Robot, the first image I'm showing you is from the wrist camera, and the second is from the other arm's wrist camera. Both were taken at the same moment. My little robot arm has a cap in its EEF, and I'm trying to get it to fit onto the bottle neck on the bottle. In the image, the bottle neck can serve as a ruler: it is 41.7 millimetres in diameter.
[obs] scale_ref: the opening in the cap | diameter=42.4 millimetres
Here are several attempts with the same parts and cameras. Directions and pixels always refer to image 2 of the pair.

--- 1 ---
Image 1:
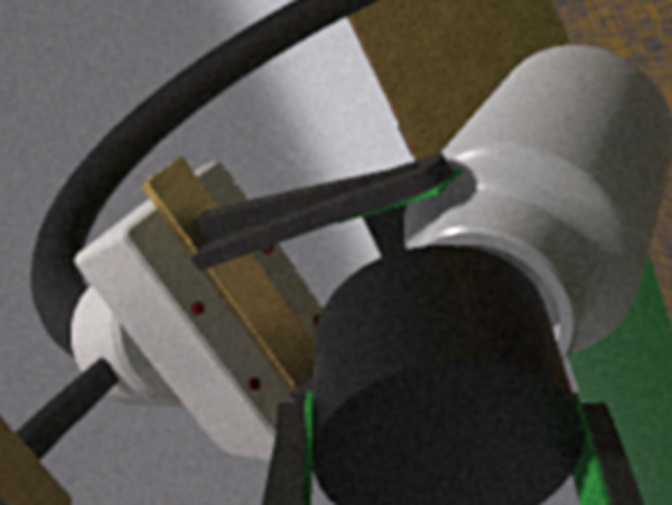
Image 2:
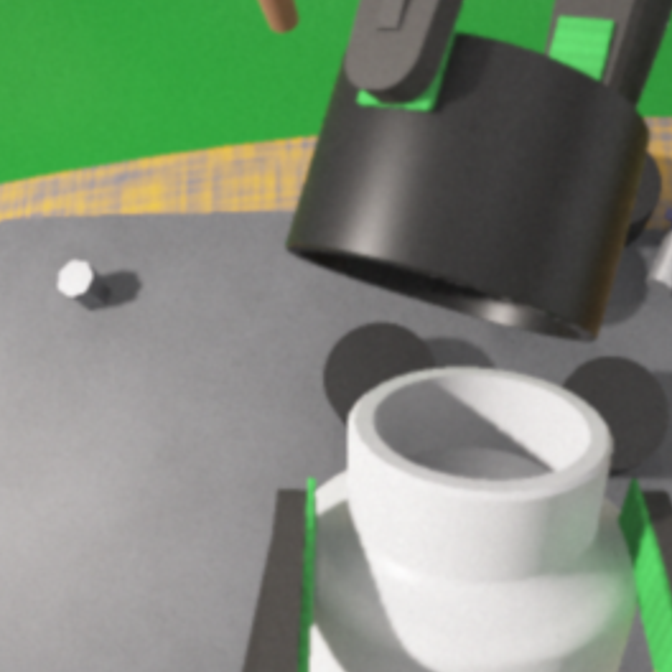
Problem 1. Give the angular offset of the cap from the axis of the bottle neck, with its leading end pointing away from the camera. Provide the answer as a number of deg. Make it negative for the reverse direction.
-25
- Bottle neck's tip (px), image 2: (481, 421)
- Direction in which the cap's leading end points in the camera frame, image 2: [-0.28, 0.95, 0.12]

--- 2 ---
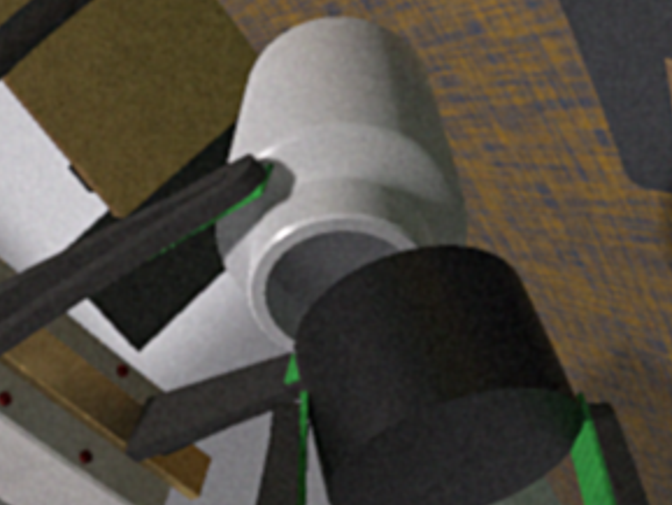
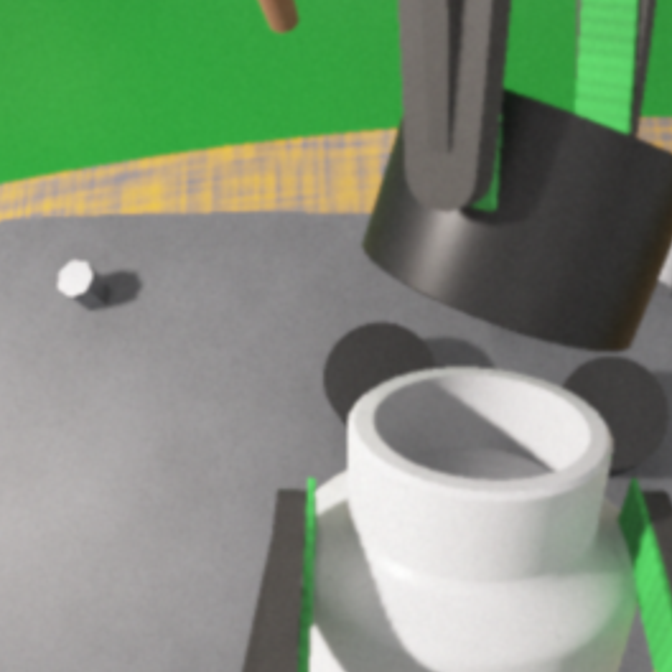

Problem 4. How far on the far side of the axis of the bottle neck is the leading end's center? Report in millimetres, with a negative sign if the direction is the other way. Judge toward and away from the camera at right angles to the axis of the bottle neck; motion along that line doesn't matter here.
14

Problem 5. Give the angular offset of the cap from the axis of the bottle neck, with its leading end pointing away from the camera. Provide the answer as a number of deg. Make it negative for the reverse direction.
-6
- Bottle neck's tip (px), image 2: (481, 421)
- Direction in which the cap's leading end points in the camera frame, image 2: [-0.28, 0.85, 0.44]
